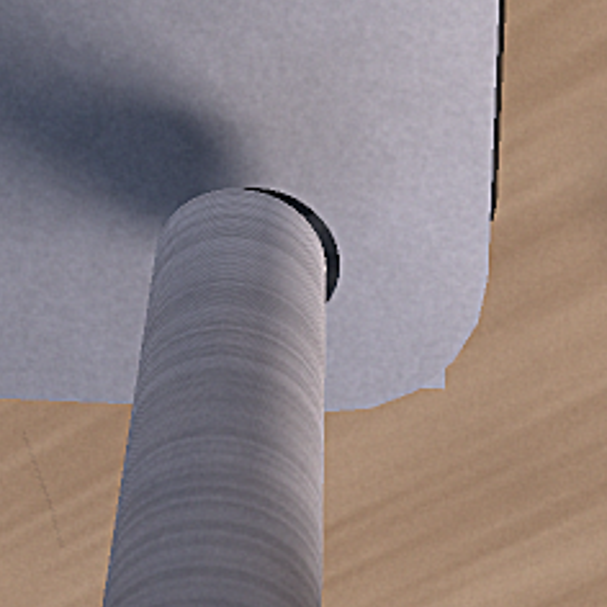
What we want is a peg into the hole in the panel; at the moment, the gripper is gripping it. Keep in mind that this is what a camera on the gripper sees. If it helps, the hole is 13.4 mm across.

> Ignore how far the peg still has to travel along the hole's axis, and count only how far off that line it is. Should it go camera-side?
No.
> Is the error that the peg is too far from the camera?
No
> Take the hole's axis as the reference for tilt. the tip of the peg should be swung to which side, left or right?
right
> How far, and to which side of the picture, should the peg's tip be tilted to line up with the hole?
4° to the right
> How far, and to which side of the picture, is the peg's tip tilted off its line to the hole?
4° to the left
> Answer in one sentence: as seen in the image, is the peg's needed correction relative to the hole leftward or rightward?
Its needed correction is rightward.
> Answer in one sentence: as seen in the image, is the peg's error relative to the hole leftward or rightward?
Its error is leftward.
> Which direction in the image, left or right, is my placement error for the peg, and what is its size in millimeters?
Left, 1.5 mm
